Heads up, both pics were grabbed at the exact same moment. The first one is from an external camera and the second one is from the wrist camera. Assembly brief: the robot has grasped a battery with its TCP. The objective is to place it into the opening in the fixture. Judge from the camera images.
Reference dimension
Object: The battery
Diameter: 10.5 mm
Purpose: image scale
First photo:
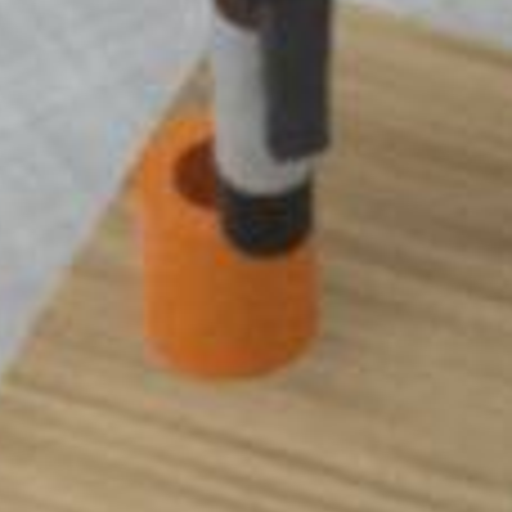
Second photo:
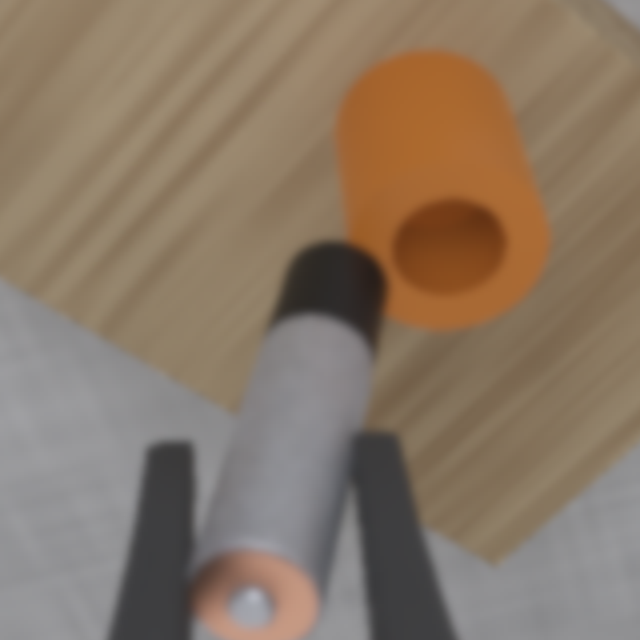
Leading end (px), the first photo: (266, 220)
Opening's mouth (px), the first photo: (224, 173)
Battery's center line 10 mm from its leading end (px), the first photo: (265, 171)
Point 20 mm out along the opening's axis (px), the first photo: (217, 45)
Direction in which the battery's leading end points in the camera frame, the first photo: [-0.07, 0.55, 0.83]
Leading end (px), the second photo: (337, 283)
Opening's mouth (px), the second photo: (449, 248)
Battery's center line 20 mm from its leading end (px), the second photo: (304, 405)
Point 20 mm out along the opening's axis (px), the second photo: (476, 372)
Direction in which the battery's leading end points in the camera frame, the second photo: [0.10, -0.50, 0.86]
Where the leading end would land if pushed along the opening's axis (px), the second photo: (335, 265)
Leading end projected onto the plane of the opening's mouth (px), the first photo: (267, 240)
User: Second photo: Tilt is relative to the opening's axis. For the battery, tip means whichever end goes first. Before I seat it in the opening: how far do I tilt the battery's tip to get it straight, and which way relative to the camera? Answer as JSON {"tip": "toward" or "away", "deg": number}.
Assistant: {"tip": "toward", "deg": 4}
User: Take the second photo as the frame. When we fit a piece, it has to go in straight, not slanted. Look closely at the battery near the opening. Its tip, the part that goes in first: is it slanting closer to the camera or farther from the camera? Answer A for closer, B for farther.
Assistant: B
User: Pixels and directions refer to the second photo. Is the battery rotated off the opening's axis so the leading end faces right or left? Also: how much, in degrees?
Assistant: 11° right
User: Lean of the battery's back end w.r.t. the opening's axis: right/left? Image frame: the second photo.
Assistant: Left
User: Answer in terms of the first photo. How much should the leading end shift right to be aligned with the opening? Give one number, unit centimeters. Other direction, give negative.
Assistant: -0.44
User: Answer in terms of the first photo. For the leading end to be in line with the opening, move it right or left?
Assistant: Left
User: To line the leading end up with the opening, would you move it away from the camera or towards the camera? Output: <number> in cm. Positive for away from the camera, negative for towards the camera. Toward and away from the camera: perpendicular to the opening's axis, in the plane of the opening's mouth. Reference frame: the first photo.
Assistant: +1.06
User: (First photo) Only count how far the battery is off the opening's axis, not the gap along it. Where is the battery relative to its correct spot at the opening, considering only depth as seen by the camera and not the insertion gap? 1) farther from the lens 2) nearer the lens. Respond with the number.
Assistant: 2
